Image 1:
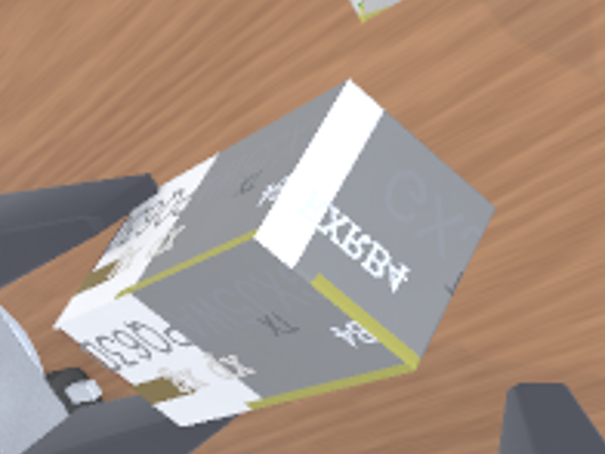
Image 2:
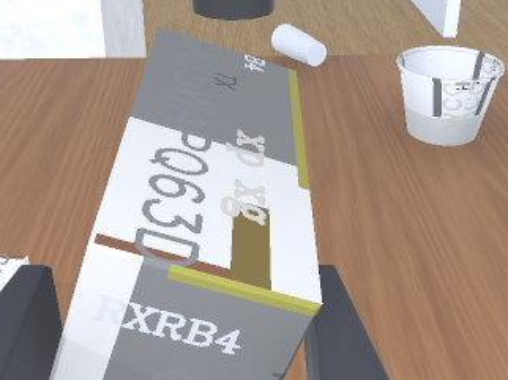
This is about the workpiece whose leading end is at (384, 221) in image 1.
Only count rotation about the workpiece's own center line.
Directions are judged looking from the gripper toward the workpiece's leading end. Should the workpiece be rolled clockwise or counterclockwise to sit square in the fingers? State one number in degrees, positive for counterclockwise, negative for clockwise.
19

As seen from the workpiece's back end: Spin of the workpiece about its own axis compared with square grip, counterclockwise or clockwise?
Clockwise

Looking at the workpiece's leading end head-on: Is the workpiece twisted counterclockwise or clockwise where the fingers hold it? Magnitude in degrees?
19° counterclockwise
